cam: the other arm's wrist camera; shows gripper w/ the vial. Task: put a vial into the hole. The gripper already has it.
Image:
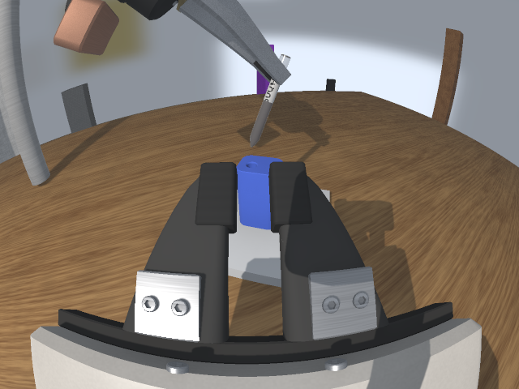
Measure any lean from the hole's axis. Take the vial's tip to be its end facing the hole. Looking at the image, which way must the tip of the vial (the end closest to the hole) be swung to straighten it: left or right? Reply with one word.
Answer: right
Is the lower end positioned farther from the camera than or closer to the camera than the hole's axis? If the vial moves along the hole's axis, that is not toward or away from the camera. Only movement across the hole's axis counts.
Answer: farther
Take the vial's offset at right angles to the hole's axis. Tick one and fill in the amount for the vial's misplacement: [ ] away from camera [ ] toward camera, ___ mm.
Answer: Away from camera, 9.1 mm
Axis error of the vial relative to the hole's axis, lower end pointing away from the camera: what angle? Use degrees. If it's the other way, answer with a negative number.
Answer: -9.6
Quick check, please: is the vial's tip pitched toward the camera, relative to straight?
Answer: Yes
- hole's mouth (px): (251, 164)
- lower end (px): (251, 146)
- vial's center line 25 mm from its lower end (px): (260, 121)
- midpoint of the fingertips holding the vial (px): (279, 78)
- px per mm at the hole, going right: 1.1
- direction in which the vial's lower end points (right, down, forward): [-0.34, 0.85, 0.39]
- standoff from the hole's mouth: 13.5 mm
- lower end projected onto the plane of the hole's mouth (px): (251, 160)
